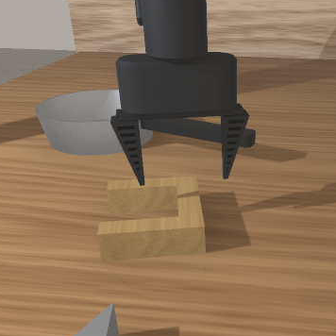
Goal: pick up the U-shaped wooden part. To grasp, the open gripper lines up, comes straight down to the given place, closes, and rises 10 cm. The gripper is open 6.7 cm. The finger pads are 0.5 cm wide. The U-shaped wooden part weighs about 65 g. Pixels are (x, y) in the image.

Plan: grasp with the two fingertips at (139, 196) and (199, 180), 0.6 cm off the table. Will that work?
No
